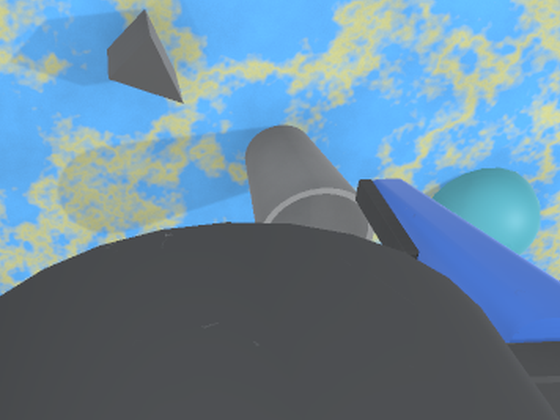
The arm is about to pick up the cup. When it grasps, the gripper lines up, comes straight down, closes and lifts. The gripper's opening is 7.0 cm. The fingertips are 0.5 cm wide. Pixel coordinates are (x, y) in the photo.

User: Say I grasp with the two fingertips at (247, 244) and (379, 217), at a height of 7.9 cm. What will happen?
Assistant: It's held firmly, and lifts cleanly.
